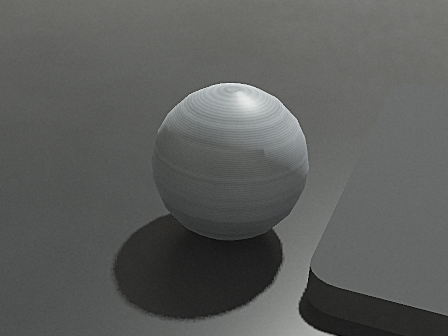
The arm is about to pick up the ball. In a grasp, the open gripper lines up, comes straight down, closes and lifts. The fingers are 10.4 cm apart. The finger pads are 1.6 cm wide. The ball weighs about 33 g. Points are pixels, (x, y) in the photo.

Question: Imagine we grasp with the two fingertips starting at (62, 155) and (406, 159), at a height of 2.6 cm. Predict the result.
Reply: It's held firmly, and lifts cleanly.
